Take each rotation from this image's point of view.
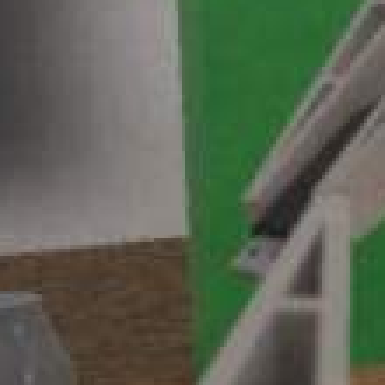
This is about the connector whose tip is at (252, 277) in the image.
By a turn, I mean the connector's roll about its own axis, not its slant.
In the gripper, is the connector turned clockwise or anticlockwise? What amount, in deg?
17° clockwise
